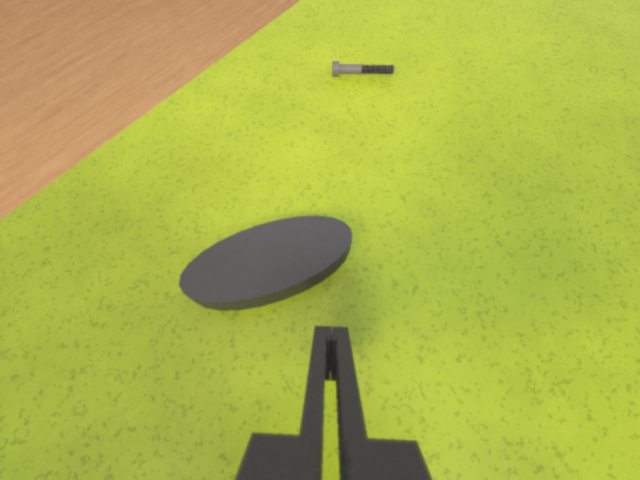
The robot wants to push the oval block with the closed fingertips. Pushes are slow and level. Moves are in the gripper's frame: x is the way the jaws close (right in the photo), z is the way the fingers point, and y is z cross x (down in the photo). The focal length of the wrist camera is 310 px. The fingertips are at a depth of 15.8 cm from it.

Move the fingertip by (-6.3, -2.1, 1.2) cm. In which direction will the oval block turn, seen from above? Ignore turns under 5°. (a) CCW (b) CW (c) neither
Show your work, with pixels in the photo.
The push goes from (330, 344) to (217, 294).
In the photo, it goes mostly left.
The center of mass is at (271, 262).
The push's line passes below the center of mass.
Pushing left, below the center of mass, turns it clockwise.
Answer: b
